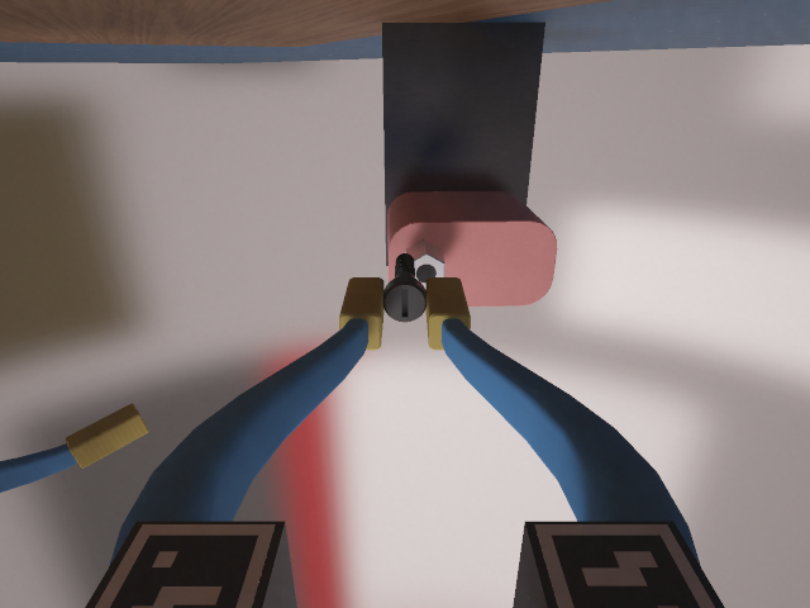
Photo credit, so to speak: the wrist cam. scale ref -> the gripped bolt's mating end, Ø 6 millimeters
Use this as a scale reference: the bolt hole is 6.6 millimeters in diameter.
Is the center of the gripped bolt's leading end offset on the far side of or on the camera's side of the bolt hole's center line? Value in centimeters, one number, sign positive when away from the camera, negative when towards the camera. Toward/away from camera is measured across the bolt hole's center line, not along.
-0.65

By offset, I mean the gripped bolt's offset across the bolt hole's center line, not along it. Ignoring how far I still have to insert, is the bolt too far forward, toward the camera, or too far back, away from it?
It's too far forward.

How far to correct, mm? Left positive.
-6.0 mm

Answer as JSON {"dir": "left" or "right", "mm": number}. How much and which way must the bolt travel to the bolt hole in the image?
{"dir": "right", "mm": 6.0}

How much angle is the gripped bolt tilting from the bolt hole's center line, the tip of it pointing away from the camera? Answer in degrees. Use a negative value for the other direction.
0
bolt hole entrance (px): [426, 273]
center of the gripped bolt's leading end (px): [404, 261]
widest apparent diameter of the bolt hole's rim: 21 px
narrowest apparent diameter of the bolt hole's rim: 19 px
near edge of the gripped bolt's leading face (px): [403, 253]
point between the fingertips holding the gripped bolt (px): [405, 293]
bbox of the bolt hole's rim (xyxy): [416, 264, 436, 283]
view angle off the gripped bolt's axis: 20°
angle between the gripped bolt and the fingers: 0°
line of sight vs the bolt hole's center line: 22°
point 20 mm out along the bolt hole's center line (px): [431, 299]
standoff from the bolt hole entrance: 0.34 cm
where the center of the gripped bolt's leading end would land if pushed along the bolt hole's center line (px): [404, 258]
